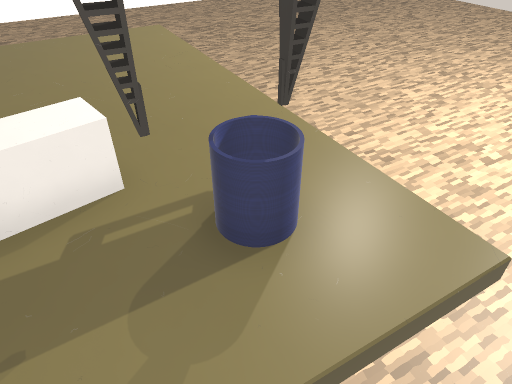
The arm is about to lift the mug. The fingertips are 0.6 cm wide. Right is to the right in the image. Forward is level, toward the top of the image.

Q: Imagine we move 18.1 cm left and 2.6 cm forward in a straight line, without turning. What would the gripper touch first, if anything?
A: Nothing
